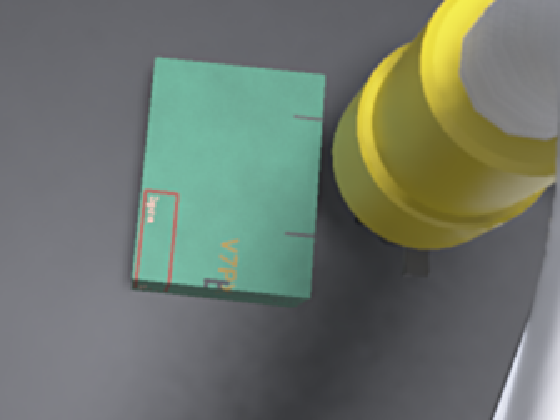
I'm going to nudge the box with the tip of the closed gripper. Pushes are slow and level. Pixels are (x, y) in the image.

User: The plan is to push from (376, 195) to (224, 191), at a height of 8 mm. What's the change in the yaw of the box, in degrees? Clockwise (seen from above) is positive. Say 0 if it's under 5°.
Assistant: 0
